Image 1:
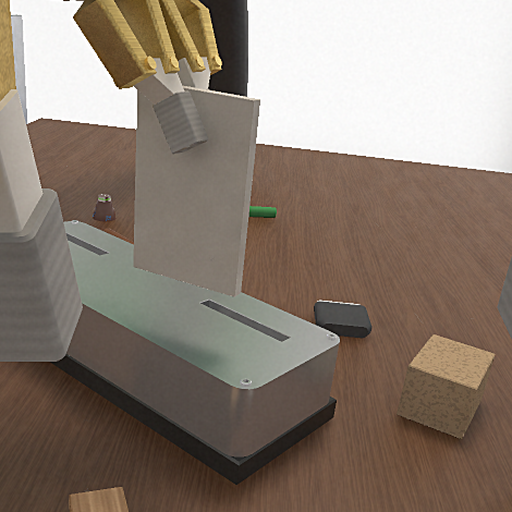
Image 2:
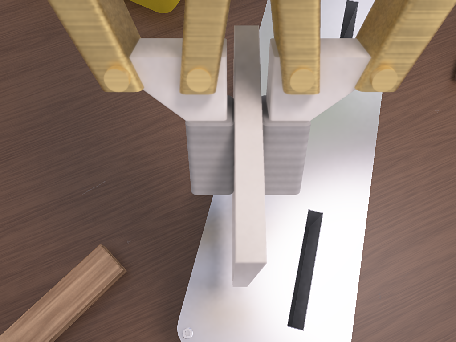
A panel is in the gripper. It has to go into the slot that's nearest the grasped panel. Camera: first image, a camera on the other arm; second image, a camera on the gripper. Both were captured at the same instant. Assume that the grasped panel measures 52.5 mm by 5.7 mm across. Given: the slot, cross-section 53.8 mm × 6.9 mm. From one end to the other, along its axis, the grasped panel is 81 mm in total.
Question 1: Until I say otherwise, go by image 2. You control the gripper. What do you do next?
Twist the panel 14.1° clockwise, as seen from its rear end. Move the panel 31.3 mm to the right and 16.0 mm toward the bottom of the picture. Then slide it straight in.
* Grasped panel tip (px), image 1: (185, 279)
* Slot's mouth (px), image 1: (243, 319)
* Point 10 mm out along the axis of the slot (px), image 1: (245, 301)
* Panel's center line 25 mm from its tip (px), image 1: (189, 226)
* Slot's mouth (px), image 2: (306, 266)
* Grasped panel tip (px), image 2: (239, 219)
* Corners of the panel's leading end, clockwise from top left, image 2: (232, 159), (245, 159), (247, 286), (232, 286)
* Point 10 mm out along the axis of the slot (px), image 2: (310, 264)
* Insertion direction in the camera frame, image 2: [0.00, 0.35, 0.94]
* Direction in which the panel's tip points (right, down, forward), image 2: [0.00, 0.35, 0.94]
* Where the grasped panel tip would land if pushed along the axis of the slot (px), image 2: (238, 232)
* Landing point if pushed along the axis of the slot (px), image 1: (182, 333)
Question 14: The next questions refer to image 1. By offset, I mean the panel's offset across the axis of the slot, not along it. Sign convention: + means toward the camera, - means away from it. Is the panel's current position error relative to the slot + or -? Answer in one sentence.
The error is +.
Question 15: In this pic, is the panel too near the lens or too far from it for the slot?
Too near
